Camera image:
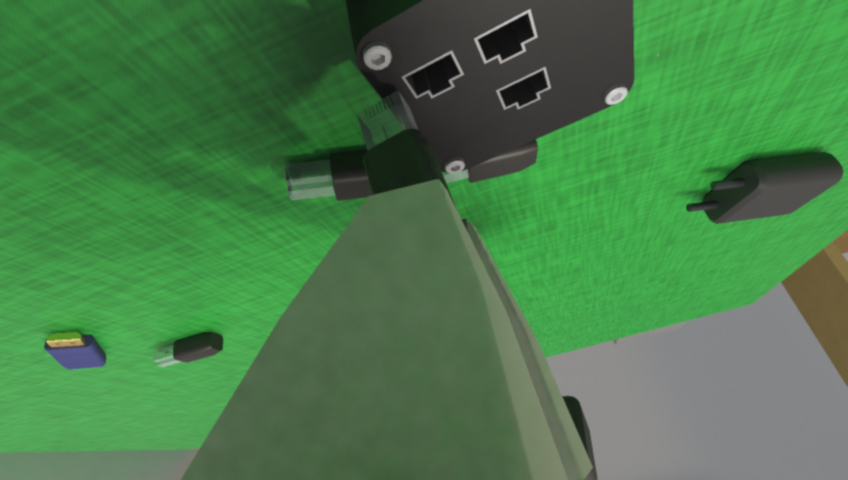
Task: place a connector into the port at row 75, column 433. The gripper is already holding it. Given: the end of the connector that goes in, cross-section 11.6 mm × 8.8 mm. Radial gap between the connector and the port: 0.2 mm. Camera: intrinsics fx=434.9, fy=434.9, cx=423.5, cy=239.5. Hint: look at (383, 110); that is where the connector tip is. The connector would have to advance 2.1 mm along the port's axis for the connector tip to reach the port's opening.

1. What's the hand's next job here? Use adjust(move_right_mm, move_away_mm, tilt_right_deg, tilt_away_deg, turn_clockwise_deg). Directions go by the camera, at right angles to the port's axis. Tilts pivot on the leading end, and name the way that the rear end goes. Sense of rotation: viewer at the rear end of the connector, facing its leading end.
adjust(13.7, -4.6, -5, 2, -2)
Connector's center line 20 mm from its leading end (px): (403, 170)
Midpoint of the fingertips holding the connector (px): (427, 211)
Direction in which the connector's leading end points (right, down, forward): [-0.28, -0.82, 0.50]
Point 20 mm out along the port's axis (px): (451, 138)
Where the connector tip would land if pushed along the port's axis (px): (382, 104)
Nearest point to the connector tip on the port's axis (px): (434, 81)
